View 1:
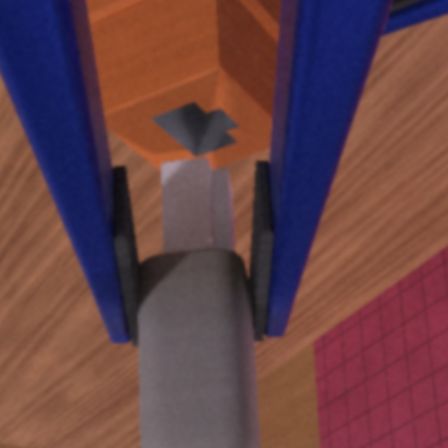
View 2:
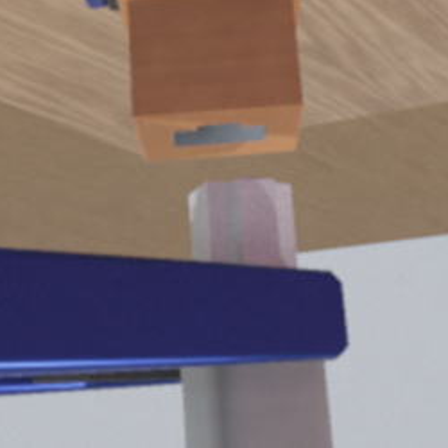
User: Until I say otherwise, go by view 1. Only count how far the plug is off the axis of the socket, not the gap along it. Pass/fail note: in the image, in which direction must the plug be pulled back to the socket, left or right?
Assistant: Right
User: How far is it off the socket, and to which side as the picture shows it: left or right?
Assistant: 0.8 mm to the left
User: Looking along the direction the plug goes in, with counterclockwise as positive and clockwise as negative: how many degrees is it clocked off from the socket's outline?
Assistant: -23°
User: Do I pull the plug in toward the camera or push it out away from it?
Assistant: Pull it in toward the camera, 2.9 mm.
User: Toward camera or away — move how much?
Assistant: 2.9 mm toward the camera.
